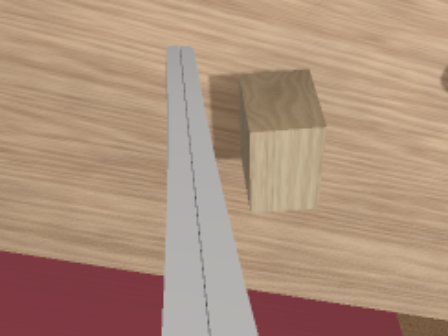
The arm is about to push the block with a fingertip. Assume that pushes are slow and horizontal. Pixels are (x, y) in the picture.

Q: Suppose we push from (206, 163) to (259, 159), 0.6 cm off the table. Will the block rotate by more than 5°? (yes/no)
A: yes
